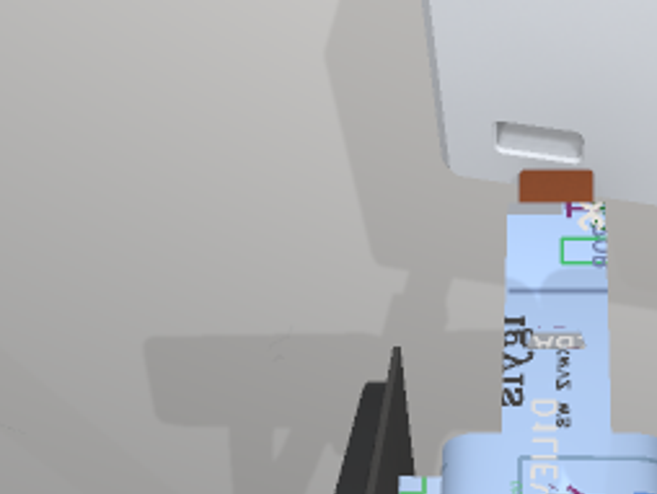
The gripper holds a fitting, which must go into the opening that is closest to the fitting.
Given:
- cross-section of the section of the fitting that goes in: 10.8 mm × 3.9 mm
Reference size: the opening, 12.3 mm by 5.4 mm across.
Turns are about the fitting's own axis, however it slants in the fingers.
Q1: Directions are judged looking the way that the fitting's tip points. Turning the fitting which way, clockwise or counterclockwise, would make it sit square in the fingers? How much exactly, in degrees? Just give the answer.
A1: 0°

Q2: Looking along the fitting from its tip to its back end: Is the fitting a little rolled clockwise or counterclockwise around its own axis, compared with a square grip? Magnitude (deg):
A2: 0°
